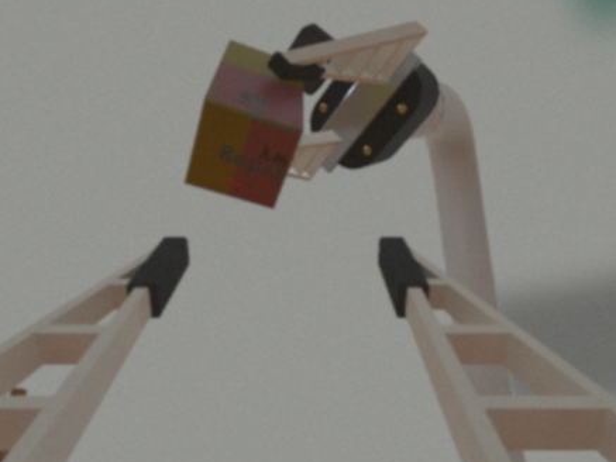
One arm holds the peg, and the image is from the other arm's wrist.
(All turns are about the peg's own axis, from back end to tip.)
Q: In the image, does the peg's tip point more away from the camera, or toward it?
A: toward

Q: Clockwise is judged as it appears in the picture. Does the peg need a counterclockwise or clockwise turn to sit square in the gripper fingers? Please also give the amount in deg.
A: clockwise, 14.4 deg
